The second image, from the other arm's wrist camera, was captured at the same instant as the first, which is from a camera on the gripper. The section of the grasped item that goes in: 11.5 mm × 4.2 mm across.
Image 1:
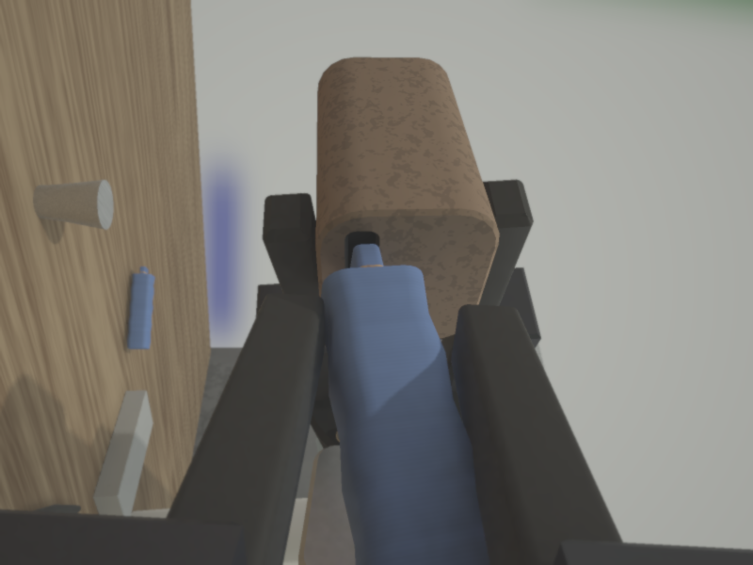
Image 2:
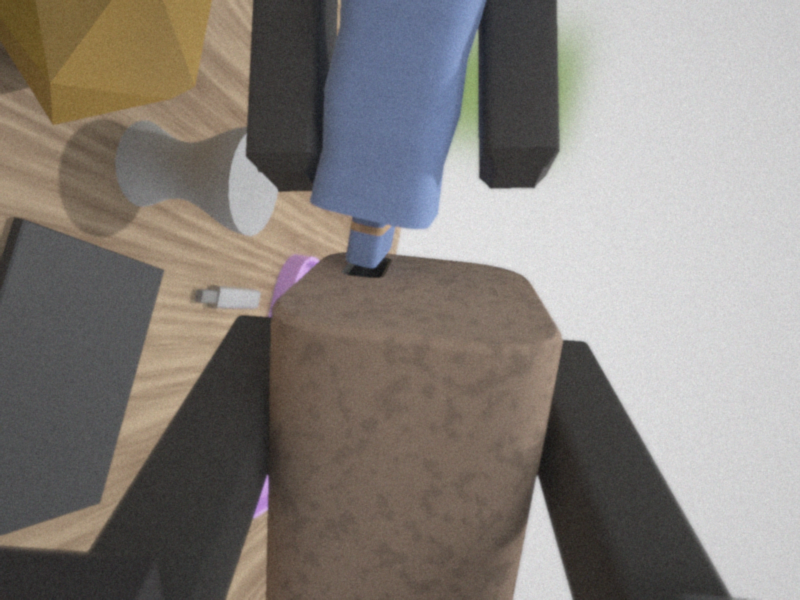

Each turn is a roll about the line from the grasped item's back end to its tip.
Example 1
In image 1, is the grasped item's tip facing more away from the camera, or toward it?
Away
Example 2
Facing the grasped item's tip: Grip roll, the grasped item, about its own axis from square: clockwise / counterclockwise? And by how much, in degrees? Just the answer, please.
6° counterclockwise
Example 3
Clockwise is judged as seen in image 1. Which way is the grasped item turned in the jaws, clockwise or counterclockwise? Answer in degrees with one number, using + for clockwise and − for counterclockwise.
+6
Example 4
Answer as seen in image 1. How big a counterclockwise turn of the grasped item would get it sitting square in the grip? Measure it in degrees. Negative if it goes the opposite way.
+6
